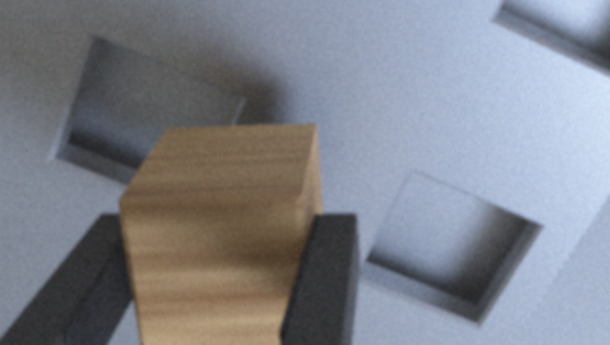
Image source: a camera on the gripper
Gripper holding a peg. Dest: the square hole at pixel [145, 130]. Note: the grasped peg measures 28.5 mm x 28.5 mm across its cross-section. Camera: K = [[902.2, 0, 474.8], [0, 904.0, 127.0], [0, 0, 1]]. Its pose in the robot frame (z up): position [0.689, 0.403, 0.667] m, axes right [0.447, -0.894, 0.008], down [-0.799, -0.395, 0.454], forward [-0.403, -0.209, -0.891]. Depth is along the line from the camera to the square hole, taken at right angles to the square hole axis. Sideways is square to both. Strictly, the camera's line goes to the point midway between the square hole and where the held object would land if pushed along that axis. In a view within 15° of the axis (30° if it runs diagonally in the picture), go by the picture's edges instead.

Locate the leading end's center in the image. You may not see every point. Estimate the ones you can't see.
(249, 191)
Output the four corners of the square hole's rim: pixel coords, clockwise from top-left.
(92, 37), (240, 100), (192, 214), (52, 159)
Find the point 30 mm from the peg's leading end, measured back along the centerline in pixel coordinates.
(224, 263)
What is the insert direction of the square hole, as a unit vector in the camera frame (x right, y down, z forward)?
[-0.01, -0.45, 0.89]
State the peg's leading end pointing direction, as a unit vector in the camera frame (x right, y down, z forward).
[-0.09, -0.34, 0.94]
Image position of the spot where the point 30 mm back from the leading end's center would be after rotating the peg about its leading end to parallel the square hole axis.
(211, 282)
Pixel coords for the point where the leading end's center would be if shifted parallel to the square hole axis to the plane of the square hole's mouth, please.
(262, 161)
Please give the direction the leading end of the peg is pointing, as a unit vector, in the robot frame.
[-0.15, 0.02, -0.99]
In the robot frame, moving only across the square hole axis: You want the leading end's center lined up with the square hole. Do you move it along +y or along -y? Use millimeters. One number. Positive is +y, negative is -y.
24.3
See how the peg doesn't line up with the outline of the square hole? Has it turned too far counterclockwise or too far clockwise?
counterclockwise
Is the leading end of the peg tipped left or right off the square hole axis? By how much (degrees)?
0°
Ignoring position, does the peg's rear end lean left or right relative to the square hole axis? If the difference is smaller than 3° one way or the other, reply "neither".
neither
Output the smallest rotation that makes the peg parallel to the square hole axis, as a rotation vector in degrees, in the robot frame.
[-1, -9, 0]
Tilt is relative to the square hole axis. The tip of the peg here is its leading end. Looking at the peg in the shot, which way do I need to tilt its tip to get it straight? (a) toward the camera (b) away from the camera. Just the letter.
a
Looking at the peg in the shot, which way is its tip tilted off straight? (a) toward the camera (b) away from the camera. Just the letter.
b
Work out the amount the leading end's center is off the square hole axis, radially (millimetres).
24.6 mm
